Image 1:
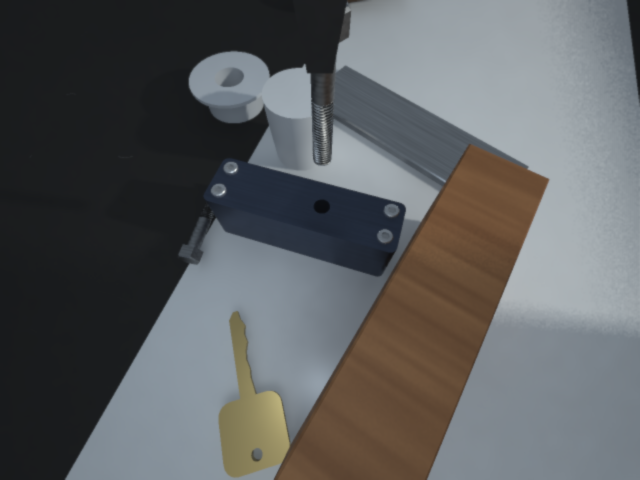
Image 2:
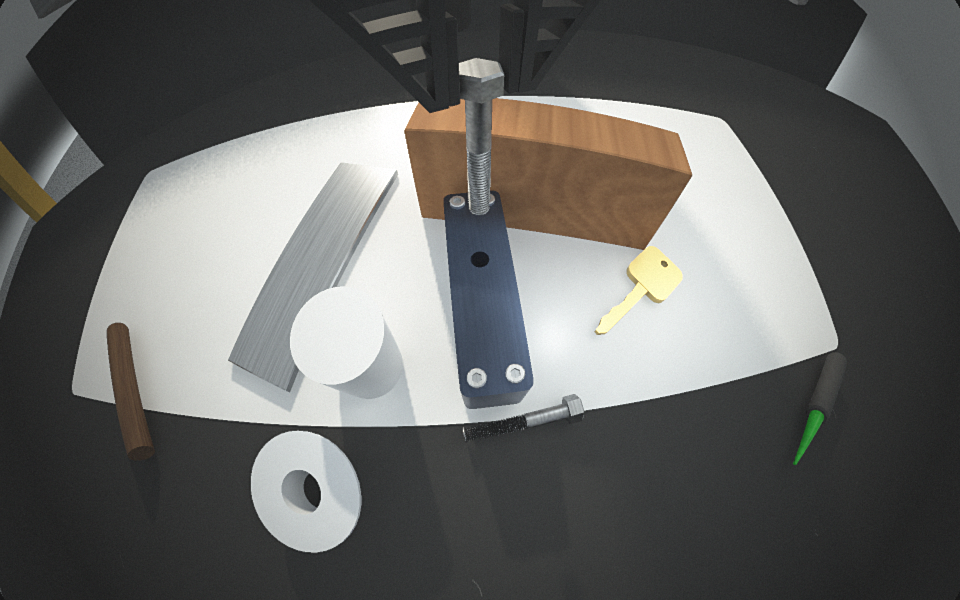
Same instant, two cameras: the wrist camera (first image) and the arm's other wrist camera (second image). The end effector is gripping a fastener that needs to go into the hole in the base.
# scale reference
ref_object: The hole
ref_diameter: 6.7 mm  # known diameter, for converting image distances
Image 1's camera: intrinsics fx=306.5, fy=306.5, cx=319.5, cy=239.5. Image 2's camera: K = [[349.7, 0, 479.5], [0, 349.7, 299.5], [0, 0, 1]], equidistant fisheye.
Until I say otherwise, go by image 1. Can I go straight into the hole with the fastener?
Yes. It's lined up and straight, so push it straight in.

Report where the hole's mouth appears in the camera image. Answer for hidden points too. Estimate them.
(321,206)

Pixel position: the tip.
(322,159)

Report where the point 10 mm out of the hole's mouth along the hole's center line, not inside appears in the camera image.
(321,192)

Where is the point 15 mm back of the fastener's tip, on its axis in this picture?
(322,122)

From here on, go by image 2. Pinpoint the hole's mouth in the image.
(479,259)

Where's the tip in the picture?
(479,207)

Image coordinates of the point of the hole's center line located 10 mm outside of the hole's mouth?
(479,243)

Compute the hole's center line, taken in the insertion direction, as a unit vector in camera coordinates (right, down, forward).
[0.00, 0.43, 0.90]

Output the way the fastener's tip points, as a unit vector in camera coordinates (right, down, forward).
[0.00, 0.43, 0.90]

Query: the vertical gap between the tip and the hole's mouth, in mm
28.2 mm

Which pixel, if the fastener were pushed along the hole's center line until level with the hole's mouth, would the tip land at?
(479,259)

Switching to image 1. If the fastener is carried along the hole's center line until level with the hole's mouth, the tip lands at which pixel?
(321,206)
